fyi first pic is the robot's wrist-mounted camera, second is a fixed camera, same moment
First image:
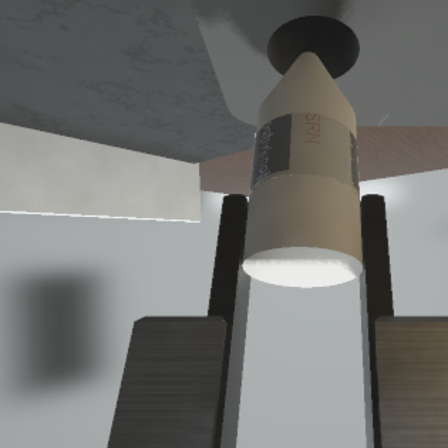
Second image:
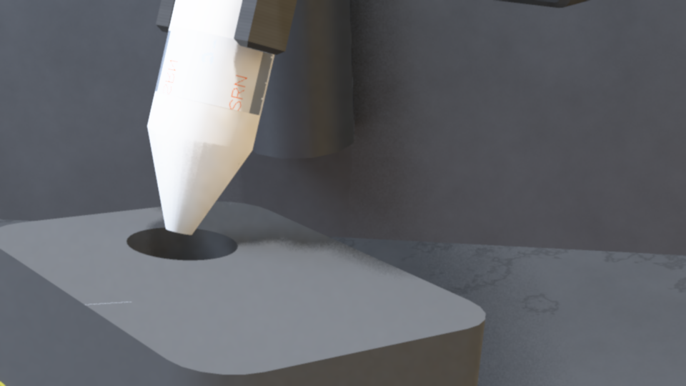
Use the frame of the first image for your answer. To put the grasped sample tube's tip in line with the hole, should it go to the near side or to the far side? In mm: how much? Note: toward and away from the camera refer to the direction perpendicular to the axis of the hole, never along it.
0 mm
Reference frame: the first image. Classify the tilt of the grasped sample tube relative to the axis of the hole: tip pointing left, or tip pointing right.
right
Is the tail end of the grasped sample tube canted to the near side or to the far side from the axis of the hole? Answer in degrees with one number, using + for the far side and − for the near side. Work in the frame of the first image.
-14
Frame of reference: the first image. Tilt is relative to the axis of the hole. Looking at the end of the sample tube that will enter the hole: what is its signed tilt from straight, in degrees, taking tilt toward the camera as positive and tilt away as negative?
-14°
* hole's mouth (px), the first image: (313, 54)
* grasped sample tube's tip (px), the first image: (308, 62)
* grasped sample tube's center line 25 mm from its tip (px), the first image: (306, 144)
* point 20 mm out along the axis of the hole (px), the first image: (317, 130)
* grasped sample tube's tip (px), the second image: (178, 231)
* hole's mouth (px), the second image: (182, 243)
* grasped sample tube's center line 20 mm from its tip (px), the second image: (200, 136)
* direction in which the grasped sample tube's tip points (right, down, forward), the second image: [-0.23, 0.97, 0.05]
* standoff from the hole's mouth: 2 mm
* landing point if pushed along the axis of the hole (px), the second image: (178, 241)
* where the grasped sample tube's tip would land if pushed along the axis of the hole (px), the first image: (308, 54)
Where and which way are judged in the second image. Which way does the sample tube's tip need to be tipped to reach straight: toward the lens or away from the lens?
Away from the lens, by 11°.
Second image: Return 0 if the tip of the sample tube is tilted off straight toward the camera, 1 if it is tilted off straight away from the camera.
0
